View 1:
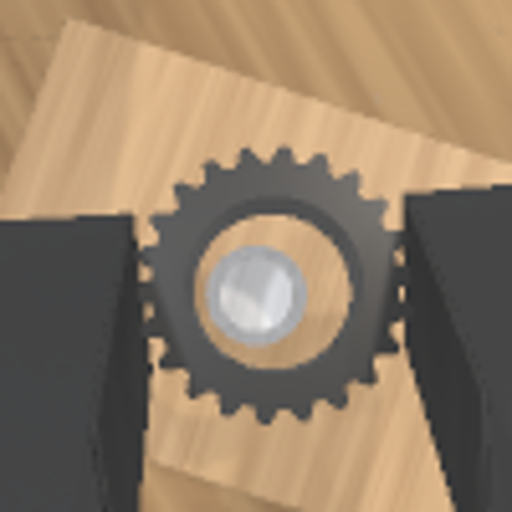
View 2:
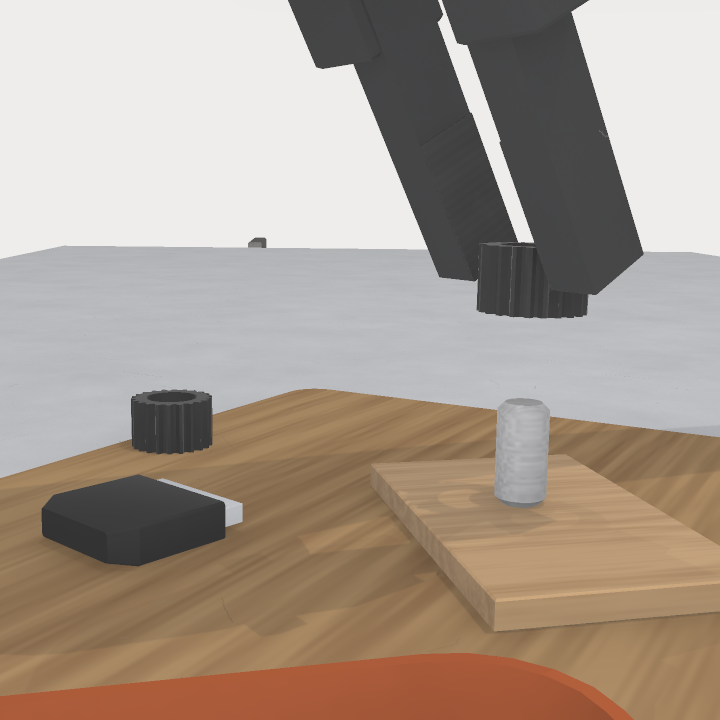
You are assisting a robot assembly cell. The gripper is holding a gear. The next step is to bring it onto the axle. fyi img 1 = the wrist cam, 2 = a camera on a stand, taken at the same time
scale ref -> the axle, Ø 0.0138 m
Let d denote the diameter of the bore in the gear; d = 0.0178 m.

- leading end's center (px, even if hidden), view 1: x=272, y=291
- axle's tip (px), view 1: x=256, y=294
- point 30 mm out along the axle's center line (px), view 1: x=254, y=285
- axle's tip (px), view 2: x=523, y=401
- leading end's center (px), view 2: x=531, y=311
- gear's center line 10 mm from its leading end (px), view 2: x=533, y=273
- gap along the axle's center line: 24 mm
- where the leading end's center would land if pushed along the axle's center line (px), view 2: x=527, y=403
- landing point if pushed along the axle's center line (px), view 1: x=271, y=298
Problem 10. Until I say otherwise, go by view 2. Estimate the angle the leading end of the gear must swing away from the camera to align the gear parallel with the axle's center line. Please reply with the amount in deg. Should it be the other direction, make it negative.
-0.1
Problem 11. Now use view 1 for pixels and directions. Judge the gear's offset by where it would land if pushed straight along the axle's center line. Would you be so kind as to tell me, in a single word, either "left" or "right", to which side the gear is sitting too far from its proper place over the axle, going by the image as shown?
right
